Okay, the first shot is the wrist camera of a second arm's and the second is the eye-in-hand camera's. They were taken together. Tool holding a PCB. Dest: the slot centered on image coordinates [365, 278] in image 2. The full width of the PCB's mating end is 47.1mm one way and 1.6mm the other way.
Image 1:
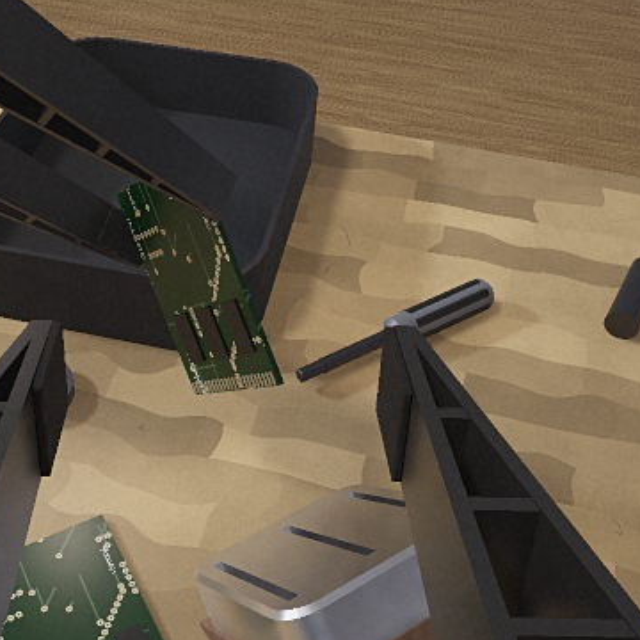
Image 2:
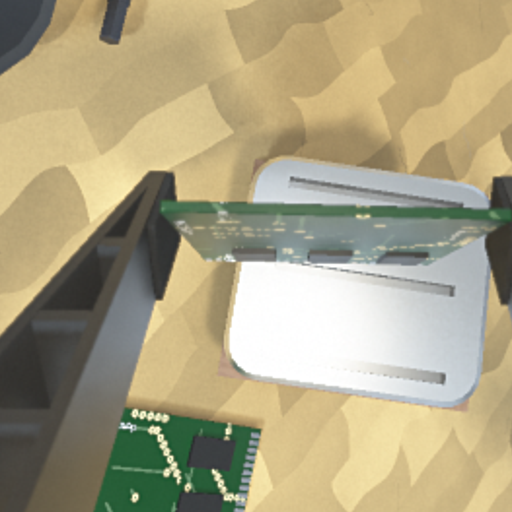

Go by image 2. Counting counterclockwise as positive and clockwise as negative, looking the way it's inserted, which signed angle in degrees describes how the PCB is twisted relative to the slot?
7°
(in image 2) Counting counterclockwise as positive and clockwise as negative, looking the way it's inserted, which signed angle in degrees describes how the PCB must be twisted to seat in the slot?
-7°
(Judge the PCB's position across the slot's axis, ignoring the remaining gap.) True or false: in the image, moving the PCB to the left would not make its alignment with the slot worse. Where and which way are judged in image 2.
False
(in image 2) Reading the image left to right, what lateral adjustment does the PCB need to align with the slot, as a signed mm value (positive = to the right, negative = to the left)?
+15.0 mm
